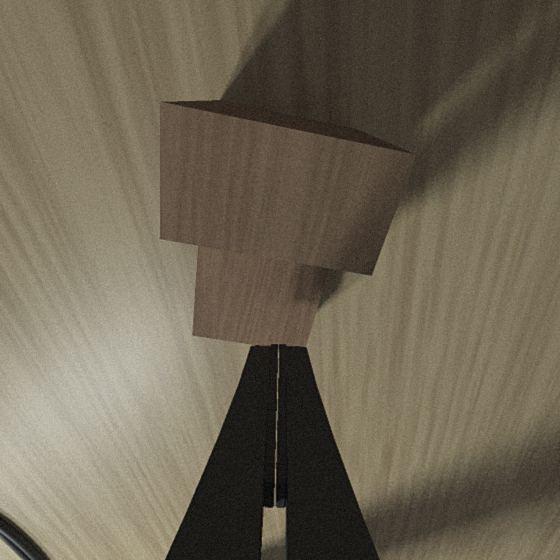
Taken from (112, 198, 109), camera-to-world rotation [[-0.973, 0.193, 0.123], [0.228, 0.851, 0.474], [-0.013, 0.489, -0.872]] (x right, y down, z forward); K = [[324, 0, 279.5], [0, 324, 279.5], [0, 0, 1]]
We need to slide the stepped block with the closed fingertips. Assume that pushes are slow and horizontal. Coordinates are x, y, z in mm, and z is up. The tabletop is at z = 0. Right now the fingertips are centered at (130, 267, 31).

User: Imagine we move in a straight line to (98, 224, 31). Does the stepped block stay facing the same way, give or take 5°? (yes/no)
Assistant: no

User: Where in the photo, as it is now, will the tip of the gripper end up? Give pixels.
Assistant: (366, 202)

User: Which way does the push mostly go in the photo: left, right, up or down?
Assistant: up

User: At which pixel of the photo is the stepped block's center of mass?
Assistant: (270, 222)
